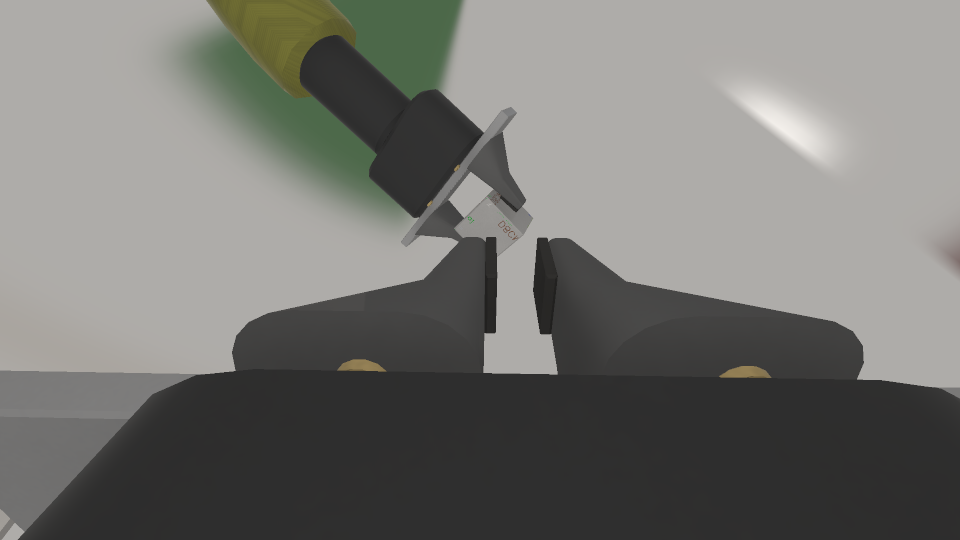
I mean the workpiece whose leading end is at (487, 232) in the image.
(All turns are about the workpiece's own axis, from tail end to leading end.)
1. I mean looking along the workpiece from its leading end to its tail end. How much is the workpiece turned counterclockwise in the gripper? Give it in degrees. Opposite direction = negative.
-4.6
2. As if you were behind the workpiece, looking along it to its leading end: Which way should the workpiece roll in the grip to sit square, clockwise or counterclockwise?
Clockwise
